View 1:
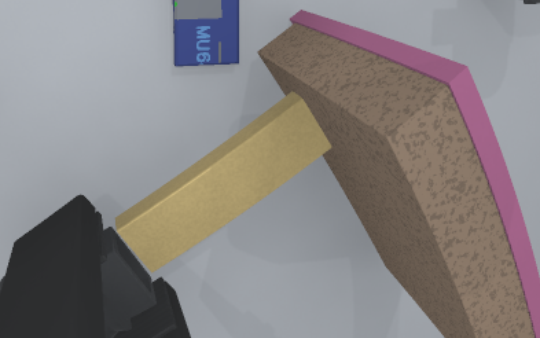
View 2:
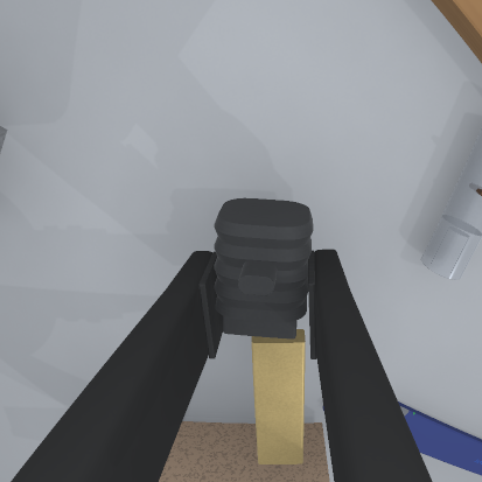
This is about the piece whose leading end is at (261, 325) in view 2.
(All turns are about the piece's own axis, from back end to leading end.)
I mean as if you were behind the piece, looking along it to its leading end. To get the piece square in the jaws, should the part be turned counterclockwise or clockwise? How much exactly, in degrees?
0°
